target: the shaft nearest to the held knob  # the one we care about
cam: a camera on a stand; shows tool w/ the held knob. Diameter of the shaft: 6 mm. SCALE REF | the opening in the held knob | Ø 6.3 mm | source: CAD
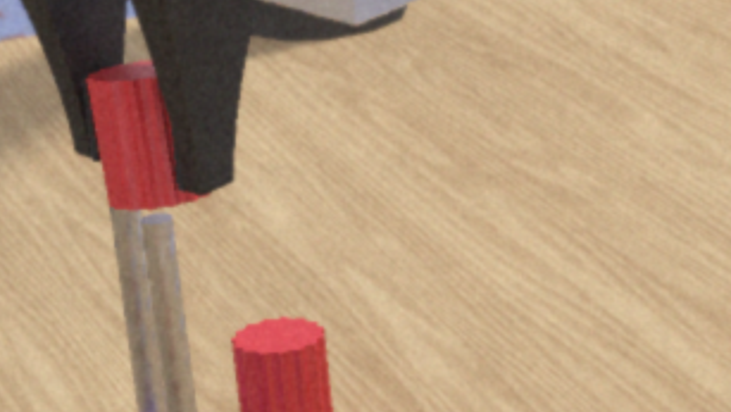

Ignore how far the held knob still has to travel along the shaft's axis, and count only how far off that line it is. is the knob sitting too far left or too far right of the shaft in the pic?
too far right
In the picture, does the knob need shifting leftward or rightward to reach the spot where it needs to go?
It needs shifting leftward.
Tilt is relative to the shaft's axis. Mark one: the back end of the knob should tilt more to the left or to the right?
right
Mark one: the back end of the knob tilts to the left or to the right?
left
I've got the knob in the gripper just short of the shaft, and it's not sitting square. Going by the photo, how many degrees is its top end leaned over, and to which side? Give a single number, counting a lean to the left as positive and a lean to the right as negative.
2°
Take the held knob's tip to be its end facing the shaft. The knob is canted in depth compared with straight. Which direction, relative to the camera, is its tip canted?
Toward the camera
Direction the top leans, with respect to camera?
Away from the camera.
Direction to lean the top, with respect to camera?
Toward the camera.
